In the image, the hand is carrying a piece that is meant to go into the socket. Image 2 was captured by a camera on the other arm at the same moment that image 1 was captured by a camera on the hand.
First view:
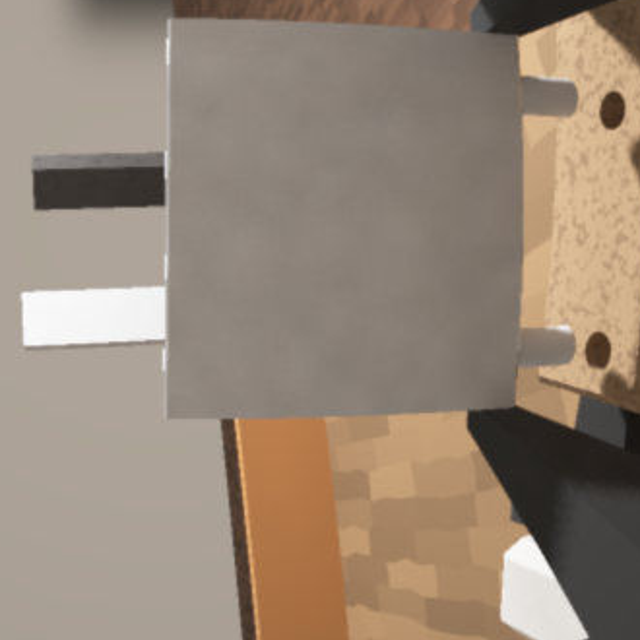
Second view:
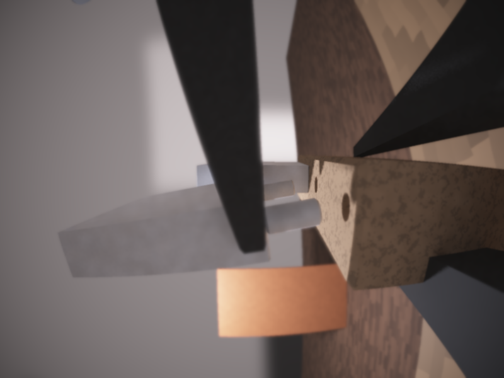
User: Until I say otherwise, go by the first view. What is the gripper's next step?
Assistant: Swing the piece's tail end 4° up in the image and 10° closer to the camera, pivoting on its leading end. Shift the piece 0.9 mm down in the image and 1.4 mm closer to the camera. Then guide it straight in.
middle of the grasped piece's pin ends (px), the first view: (573, 221)
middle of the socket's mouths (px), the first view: (608, 230)
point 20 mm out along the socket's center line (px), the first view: (521, 222)
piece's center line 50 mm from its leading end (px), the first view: (285, 219)
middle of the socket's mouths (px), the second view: (327, 192)
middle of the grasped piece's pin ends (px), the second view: (303, 196)
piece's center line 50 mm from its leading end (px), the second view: (156, 221)
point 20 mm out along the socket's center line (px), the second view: (264, 192)
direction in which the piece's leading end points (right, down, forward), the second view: [0.98, -0.17, -0.05]
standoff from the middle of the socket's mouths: 7.6 mm
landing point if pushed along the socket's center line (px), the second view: (326, 196)
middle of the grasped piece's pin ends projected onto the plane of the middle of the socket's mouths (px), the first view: (604, 225)
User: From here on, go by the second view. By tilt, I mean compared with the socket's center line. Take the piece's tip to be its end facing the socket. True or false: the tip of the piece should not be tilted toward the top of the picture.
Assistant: True
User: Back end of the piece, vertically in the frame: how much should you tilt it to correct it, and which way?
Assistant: 11°, up
